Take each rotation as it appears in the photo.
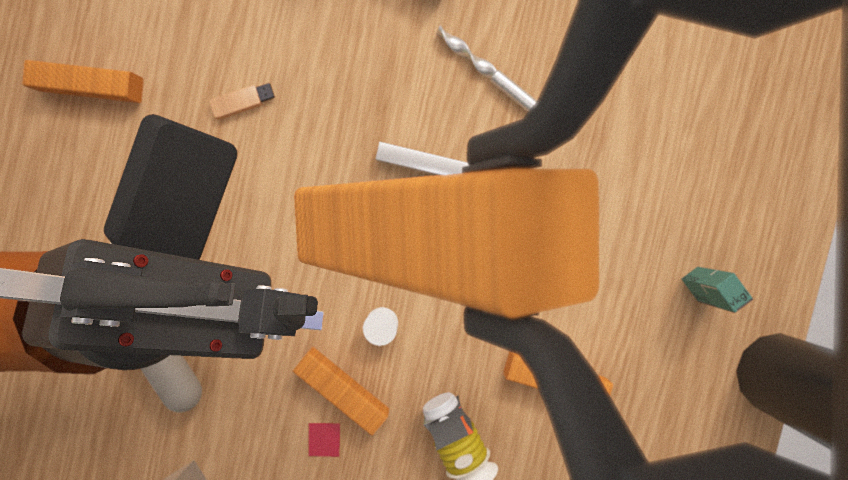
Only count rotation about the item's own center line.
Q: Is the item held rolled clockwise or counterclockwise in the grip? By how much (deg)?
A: Counterclockwise, 5.0°
